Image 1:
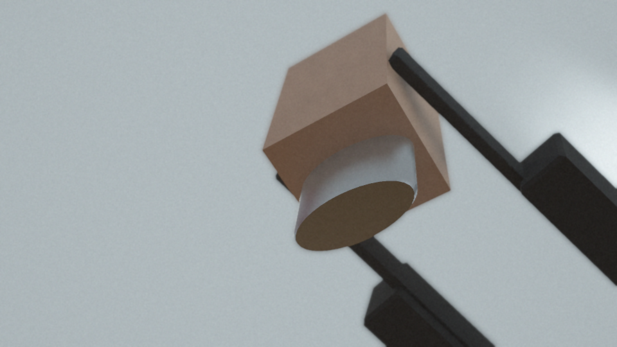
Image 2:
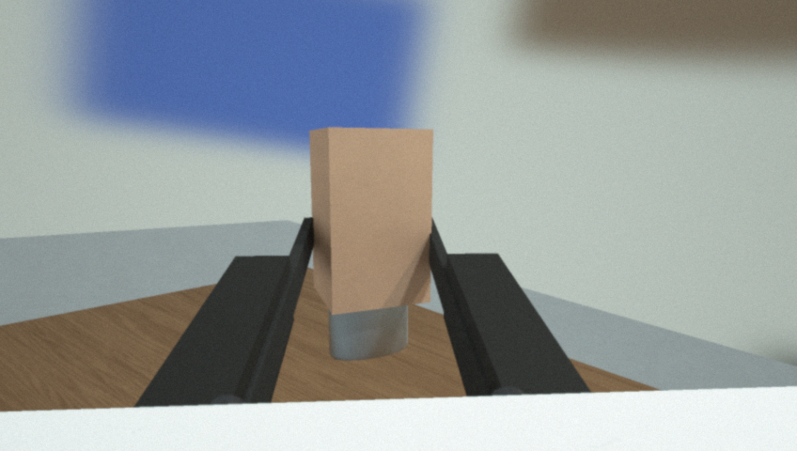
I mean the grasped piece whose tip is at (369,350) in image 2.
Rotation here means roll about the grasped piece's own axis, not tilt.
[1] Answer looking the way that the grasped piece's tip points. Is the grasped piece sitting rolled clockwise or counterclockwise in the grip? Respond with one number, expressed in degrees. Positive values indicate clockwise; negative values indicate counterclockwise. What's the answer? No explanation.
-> -17
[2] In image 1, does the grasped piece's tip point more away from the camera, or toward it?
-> Toward
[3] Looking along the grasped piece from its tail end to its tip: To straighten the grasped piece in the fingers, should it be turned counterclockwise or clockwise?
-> Clockwise
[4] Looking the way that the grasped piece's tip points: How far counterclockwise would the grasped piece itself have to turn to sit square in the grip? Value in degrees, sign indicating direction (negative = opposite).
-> -17
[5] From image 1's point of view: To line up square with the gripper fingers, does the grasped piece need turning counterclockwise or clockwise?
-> Counterclockwise
